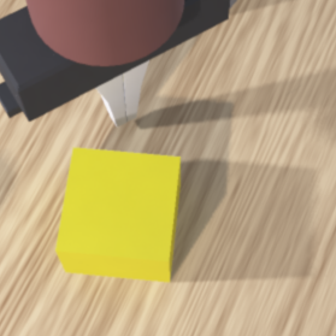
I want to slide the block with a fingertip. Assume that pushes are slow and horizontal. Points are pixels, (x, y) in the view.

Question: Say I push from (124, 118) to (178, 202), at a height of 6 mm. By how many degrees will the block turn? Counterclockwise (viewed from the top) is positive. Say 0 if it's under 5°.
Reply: -31
